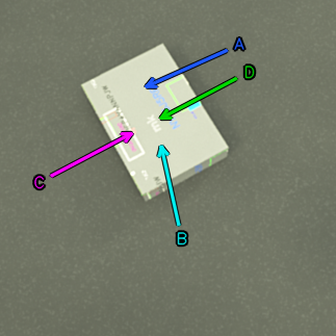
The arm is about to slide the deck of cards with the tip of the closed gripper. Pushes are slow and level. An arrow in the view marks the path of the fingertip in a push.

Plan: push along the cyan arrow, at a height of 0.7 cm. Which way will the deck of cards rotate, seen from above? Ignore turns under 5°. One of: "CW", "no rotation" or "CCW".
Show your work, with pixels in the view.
The push goes from (178, 224) to (161, 146).
In the view, it goes mostly up.
The center of mass is at (154, 120).
The push's line passes through the center of mass.
Pushing up, through the center of mass, slides it with almost no turn.
Answer: no rotation
